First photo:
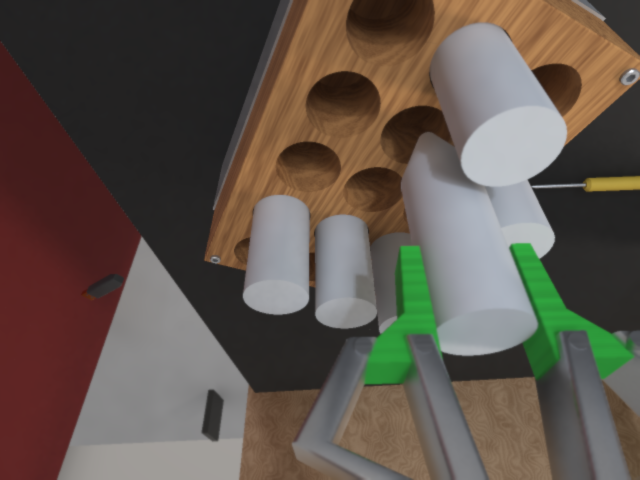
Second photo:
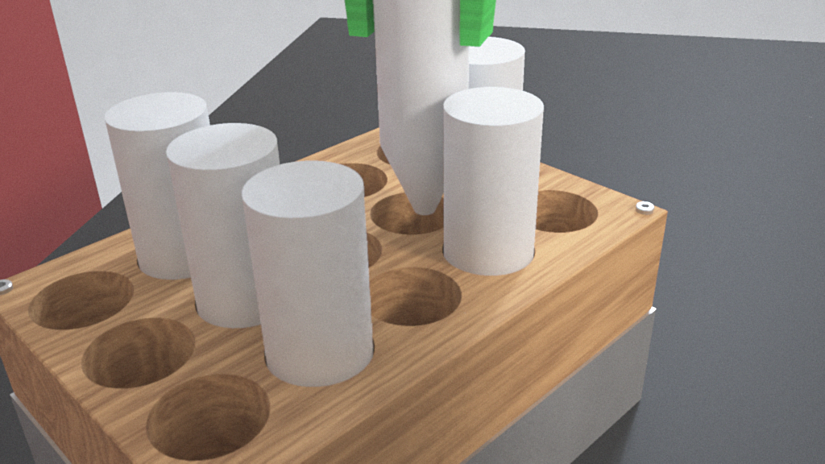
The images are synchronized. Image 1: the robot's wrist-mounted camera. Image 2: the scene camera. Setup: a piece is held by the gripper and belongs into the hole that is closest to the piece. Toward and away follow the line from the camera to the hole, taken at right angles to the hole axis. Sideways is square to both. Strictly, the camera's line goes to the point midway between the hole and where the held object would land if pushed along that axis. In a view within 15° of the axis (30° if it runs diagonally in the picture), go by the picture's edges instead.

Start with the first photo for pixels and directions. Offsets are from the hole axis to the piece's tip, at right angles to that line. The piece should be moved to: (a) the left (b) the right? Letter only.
a

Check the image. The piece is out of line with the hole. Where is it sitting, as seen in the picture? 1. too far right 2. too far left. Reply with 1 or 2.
1

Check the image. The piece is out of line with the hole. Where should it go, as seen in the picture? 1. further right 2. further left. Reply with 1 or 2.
2

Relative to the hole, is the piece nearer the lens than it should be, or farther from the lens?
Farther
